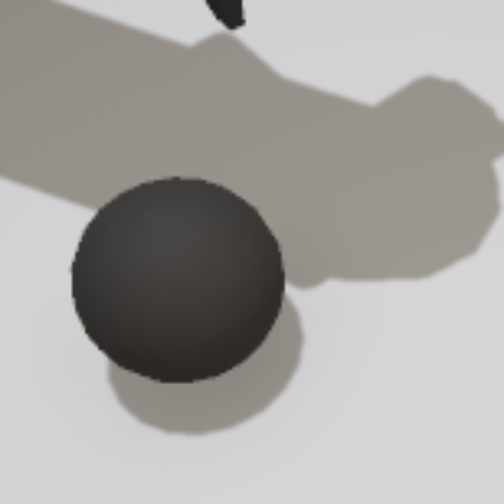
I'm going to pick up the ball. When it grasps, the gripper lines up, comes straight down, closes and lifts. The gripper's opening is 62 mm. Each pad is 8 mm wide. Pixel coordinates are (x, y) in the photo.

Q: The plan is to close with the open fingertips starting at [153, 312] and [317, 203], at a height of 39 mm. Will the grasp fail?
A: Yes
